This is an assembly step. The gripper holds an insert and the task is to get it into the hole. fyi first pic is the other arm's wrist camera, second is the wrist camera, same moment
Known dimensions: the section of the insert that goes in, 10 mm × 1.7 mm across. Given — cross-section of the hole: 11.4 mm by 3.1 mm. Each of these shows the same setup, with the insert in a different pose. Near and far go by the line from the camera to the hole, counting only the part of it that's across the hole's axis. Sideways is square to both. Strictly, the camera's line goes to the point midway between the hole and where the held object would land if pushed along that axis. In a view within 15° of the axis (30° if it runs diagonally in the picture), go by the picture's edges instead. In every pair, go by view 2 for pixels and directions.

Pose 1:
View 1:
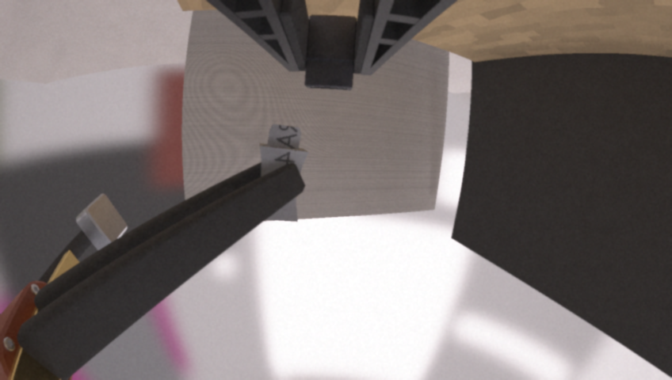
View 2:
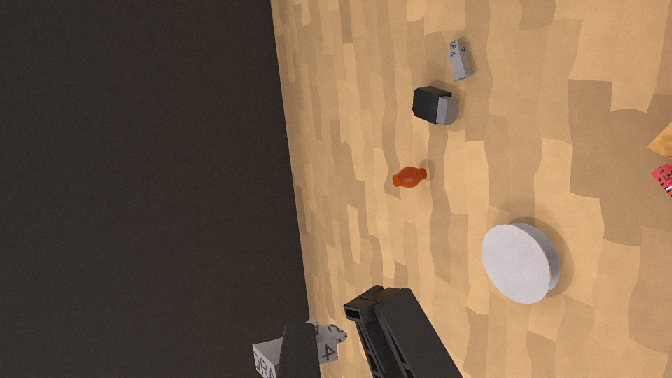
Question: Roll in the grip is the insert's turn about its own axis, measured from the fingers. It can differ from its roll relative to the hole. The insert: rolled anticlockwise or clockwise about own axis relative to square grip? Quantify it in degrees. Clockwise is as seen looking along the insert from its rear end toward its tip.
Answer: anticlockwise, 14°
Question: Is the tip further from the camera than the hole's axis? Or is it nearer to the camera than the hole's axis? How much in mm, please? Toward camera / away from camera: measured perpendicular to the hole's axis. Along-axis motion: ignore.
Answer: nearer, 12.1 mm
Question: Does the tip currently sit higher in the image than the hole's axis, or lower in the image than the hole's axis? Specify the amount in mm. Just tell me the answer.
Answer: lower, 3.7 mm
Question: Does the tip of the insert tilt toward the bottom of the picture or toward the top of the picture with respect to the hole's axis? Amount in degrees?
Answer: up, 4°
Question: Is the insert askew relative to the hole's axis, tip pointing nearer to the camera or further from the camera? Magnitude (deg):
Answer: further, 6°
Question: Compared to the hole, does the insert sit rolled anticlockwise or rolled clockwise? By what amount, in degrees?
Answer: clockwise, 18°
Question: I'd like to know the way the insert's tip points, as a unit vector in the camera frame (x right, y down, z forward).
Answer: [0.80, -0.22, 0.55]

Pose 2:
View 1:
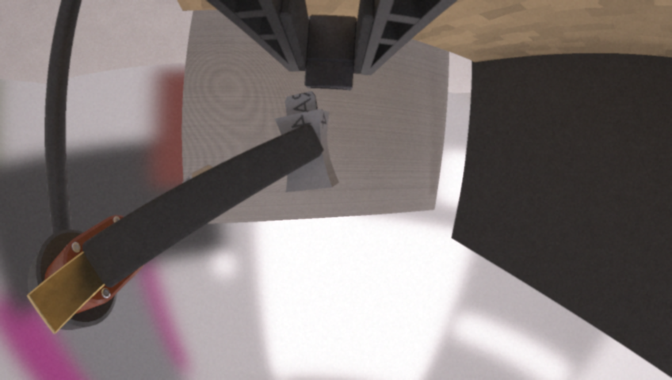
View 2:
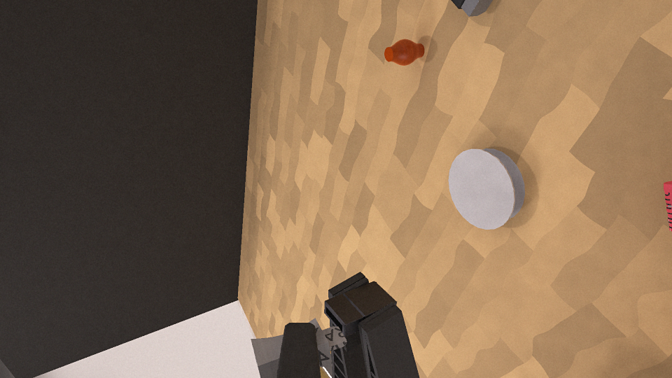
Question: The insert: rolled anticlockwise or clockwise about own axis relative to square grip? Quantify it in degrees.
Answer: anticlockwise, 11°
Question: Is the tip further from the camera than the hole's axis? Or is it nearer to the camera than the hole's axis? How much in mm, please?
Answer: nearer, 6.9 mm
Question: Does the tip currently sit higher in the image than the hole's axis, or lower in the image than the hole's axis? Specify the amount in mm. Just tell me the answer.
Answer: lower, 6.1 mm
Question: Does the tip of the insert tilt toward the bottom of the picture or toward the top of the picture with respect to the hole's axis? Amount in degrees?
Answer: down, 5°
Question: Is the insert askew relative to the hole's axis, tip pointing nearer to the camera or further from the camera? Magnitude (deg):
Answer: nearer, 12°
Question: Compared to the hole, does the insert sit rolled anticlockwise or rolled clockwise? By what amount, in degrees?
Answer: anticlockwise, 13°
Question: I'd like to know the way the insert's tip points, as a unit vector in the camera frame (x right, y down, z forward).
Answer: [0.94, -0.23, 0.27]

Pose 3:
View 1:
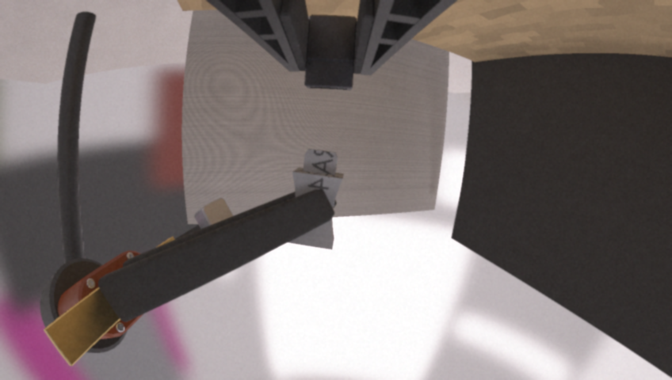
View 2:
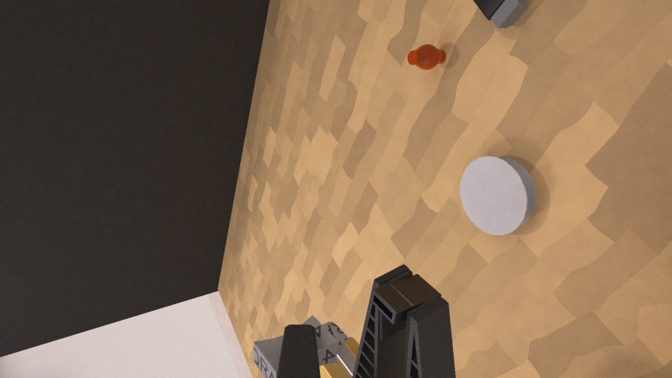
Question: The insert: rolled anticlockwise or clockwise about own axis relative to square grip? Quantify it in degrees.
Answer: 0°
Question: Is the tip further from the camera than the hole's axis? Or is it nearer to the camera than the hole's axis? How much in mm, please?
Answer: further, 1.4 mm
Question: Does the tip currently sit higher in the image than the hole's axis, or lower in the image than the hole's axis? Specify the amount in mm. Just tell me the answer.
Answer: lower, 2.2 mm
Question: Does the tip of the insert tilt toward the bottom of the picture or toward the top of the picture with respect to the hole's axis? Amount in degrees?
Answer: up, 4°
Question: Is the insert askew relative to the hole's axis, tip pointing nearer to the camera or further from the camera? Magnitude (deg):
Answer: further, 1°
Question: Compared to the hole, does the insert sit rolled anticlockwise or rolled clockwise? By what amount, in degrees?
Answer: anticlockwise, 3°
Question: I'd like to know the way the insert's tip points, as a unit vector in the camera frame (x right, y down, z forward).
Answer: [0.80, -0.22, 0.55]

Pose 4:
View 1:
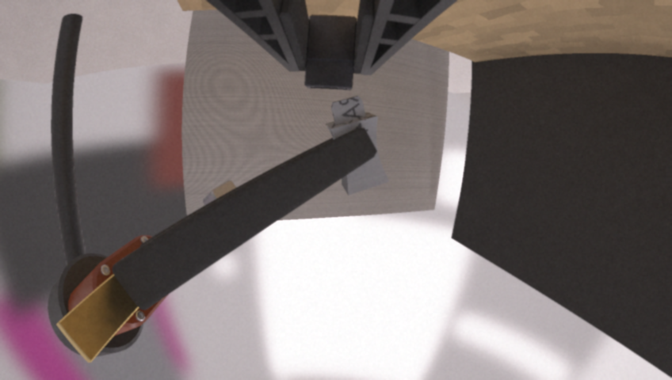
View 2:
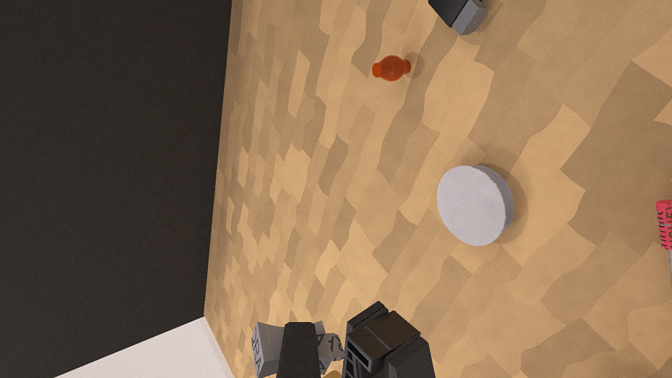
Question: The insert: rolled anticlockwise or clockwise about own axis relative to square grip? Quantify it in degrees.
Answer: clockwise, 10°
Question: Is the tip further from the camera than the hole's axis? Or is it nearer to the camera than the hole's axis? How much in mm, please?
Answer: further, 2.7 mm
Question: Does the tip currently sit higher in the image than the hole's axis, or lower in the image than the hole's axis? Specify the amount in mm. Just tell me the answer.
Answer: higher, 4.7 mm
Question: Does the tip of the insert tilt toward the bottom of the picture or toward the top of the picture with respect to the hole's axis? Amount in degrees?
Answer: down, 21°
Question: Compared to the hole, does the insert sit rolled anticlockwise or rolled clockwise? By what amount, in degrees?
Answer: clockwise, 12°
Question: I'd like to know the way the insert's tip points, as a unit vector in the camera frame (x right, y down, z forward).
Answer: [0.91, 0.10, 0.41]
